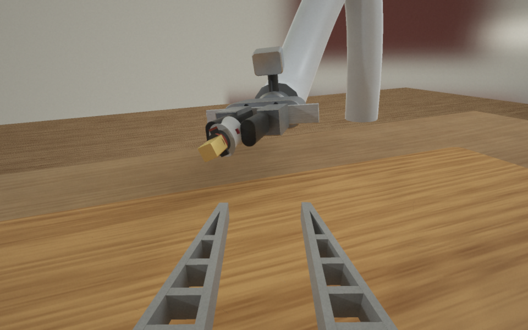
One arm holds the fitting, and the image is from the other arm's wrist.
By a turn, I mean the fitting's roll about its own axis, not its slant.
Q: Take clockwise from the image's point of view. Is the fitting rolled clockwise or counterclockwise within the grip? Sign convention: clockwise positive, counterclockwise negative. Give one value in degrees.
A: -20
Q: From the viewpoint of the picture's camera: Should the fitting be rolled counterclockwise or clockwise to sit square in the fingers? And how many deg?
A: clockwise, 20°
